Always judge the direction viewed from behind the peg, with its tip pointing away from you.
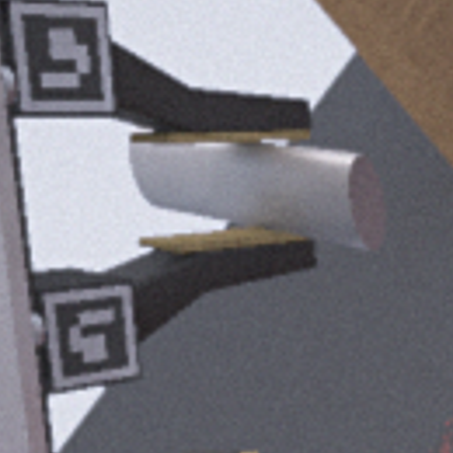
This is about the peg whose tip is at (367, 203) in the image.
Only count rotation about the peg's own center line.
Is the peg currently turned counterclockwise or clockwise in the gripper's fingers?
Clockwise
